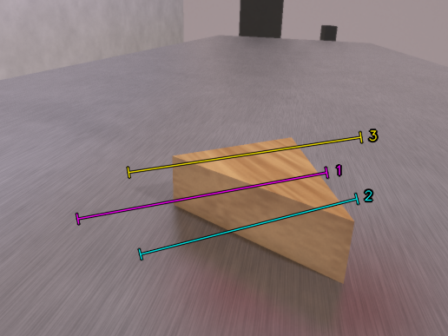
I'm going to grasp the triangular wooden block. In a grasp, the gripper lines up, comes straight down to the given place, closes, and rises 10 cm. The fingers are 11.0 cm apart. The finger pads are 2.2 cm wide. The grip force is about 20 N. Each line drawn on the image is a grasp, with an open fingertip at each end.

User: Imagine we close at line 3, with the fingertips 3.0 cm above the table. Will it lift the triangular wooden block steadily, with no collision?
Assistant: No.
